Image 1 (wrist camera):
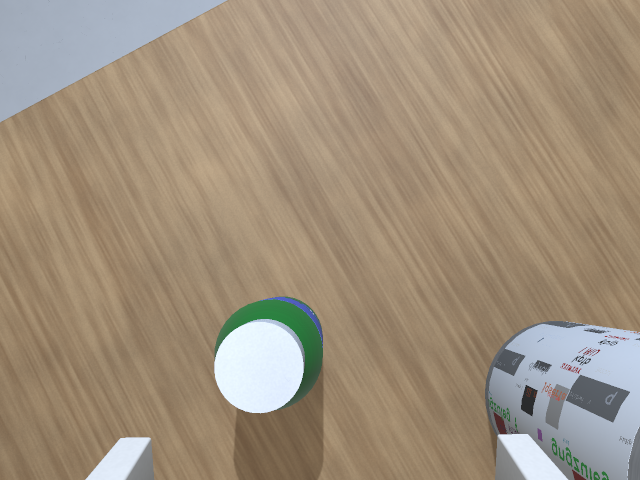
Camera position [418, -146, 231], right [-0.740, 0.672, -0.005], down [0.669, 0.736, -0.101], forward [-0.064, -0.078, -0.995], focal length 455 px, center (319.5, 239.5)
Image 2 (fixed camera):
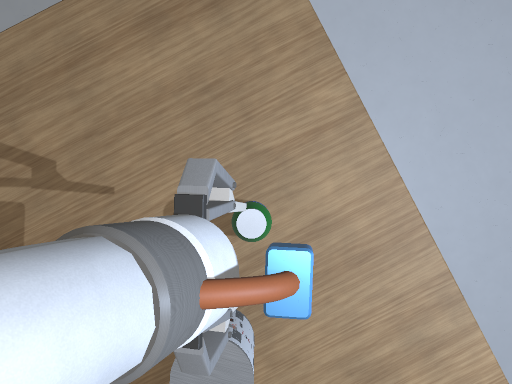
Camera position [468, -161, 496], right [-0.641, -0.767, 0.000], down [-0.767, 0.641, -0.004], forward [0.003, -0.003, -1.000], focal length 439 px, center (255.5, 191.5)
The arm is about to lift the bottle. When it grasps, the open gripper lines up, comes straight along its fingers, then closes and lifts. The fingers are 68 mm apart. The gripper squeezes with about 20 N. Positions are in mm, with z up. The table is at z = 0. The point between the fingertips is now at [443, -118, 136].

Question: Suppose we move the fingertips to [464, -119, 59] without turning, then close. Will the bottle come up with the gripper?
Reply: No.

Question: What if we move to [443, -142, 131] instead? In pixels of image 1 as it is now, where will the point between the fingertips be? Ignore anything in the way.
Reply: [248, 379]

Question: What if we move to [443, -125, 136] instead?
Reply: [299, 450]

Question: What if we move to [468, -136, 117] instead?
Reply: [195, 455]

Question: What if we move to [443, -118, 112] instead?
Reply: [324, 435]

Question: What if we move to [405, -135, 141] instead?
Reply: [408, 281]

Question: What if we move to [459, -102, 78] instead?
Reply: [320, 473]

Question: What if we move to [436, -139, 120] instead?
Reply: [284, 358]
